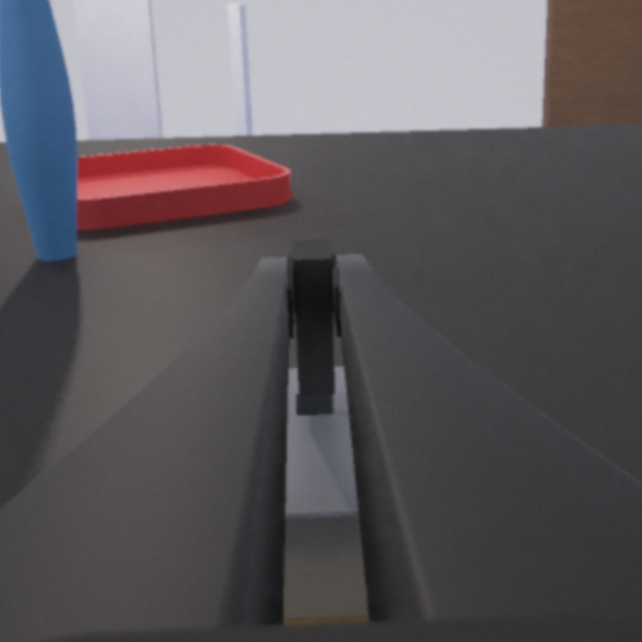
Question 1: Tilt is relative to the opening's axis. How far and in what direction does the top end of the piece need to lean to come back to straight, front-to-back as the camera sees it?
6° away from the camera
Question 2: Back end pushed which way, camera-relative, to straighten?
Away from the camera.
